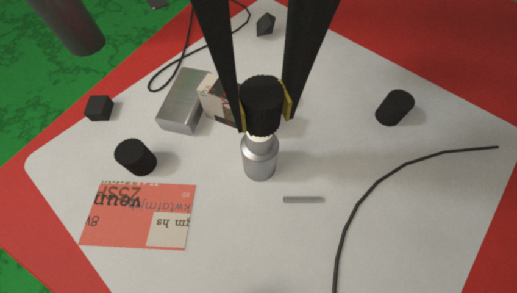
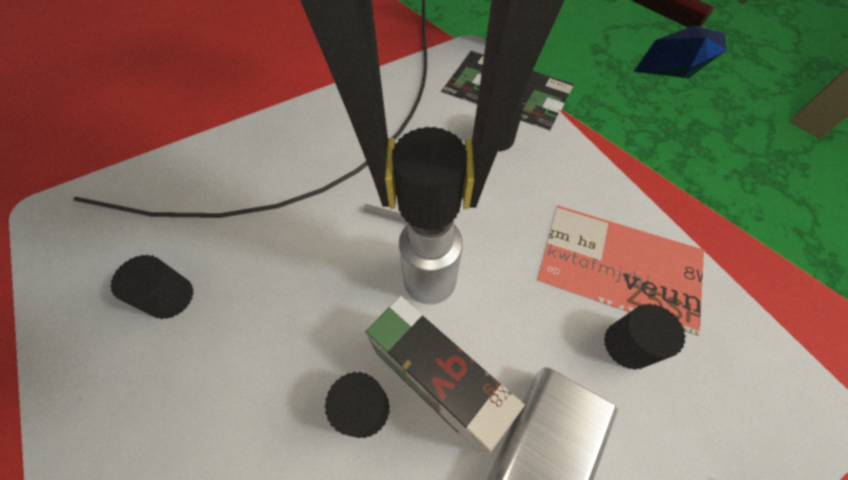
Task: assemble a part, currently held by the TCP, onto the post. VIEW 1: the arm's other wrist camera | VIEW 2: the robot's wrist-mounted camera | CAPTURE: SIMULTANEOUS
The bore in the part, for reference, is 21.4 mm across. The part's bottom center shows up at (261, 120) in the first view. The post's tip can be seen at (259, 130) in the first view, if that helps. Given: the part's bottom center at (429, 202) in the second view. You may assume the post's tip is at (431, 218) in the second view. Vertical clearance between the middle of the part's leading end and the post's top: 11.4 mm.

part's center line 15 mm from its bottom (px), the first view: (261, 106)
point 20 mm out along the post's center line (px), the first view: (259, 113)
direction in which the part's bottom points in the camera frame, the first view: [0.00, 0.46, 0.89]
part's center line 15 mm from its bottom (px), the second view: (429, 178)
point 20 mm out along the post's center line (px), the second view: (431, 189)
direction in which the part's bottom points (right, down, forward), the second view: [0.01, 0.48, 0.88]
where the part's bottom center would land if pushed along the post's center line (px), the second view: (429, 218)
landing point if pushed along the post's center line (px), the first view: (261, 129)

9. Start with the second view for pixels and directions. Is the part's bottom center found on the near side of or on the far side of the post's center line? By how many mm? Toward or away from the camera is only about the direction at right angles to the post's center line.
0.0 mm
